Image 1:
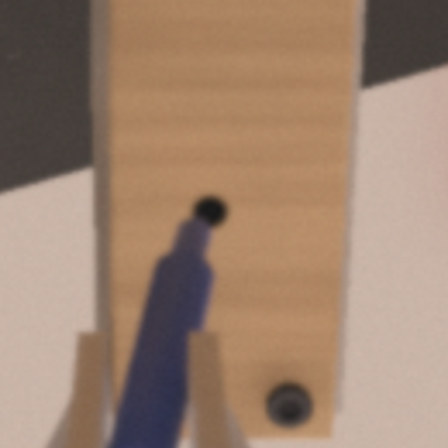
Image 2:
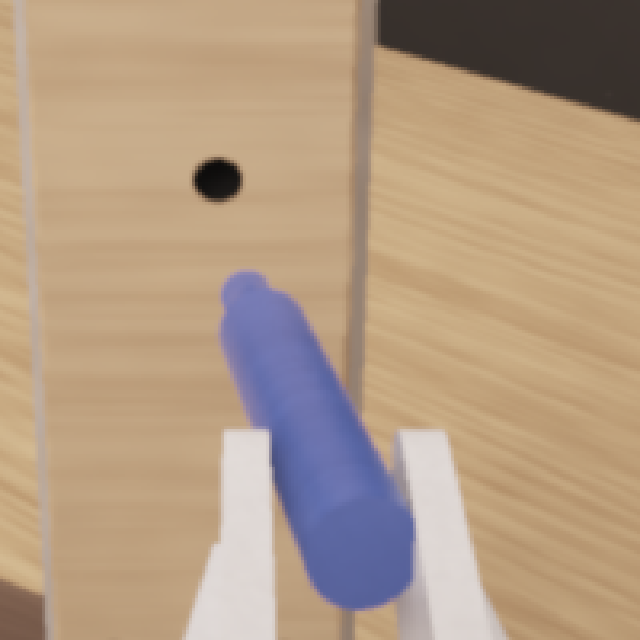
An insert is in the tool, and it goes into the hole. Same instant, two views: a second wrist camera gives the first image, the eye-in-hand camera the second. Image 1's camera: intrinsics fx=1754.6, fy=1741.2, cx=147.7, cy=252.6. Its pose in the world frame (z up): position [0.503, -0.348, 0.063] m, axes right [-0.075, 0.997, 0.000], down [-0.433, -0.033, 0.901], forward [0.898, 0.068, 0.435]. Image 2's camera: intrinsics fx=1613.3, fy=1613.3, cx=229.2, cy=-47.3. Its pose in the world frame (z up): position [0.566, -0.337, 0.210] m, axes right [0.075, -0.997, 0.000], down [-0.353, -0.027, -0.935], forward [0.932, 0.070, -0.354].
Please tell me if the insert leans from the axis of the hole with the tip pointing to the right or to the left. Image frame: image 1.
Right

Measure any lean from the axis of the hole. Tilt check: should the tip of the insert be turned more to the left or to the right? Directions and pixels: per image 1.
left

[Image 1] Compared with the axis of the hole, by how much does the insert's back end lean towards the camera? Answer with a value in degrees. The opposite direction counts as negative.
-11

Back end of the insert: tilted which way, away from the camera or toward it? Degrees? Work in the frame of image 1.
Away from the camera, 11°

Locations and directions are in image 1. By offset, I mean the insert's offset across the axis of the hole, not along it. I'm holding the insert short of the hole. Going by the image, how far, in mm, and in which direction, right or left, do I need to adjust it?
1.8 mm, right

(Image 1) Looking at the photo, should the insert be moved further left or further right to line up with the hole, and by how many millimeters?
Further right, 1.8 mm

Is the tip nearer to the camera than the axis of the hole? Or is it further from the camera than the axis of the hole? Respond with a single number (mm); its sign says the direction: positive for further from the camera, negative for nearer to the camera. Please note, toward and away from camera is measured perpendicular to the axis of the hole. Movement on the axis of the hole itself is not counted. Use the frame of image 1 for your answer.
-3.3

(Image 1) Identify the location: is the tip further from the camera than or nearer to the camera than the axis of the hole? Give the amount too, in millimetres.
Nearer, 3.3 mm
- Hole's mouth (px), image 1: (210, 212)
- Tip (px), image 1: (194, 229)
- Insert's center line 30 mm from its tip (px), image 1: (150, 417)
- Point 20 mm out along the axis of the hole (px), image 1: (216, 292)
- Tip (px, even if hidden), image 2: (244, 290)
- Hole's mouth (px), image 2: (217, 180)
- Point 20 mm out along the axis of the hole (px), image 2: (215, 318)
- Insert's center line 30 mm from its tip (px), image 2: (330, 479)
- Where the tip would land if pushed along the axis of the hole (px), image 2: (243, 214)
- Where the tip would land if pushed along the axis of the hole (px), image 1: (192, 186)

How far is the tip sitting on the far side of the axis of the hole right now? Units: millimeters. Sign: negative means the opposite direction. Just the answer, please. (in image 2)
3.2

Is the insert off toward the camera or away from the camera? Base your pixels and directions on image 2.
away from the camera
